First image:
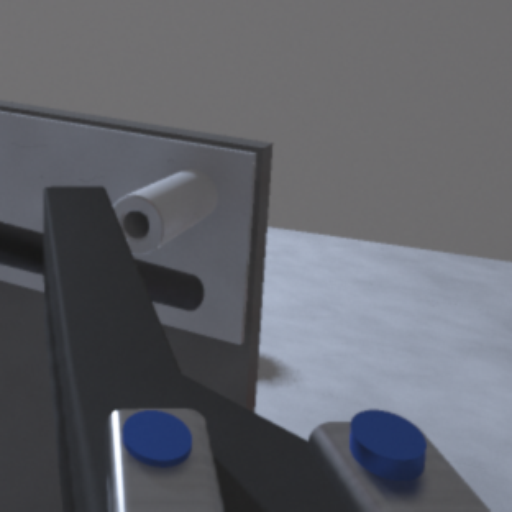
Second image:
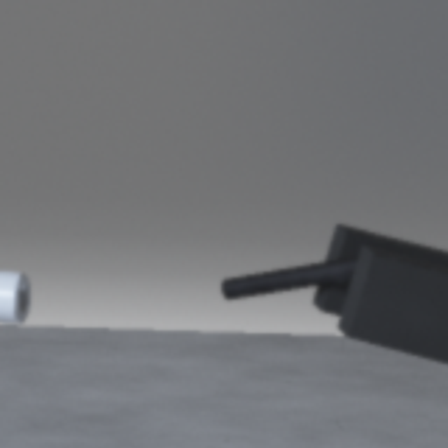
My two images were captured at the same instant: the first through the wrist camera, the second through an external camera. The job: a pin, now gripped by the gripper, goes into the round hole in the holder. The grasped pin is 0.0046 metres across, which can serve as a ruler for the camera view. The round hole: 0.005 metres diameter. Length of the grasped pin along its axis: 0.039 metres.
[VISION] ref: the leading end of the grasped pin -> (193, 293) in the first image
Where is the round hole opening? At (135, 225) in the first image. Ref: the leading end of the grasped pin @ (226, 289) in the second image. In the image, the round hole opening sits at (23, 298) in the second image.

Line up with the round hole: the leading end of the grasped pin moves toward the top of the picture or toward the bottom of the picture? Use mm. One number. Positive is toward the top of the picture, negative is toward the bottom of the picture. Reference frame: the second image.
-5.1
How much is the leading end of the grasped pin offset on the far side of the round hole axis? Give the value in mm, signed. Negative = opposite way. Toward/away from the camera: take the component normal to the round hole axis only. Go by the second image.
20.0
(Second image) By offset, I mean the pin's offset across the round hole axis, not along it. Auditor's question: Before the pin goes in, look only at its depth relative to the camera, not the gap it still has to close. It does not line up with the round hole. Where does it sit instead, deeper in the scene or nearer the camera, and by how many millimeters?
Deeper in the scene, 20.0 mm
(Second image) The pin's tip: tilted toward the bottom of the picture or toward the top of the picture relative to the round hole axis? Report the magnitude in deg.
10 deg down
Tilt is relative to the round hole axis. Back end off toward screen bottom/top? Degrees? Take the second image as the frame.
Toward screen top, 10°
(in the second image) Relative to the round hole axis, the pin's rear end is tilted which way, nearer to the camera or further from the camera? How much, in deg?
31 deg nearer
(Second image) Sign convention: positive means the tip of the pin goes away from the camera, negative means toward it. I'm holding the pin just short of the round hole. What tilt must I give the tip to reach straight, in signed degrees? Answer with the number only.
-31
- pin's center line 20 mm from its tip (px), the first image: (83, 264)
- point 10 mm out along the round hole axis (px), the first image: (116, 235)
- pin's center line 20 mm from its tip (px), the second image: (297, 277)
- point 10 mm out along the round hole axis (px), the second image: (69, 302)
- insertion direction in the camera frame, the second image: [-0.91, -0.01, 0.41]
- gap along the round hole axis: 38.0 mm
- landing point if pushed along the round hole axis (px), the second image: (53, 277)
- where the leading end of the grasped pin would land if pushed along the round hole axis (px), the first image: (252, 240)
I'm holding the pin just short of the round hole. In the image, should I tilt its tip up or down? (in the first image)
Up
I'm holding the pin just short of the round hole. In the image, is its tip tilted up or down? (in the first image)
Down
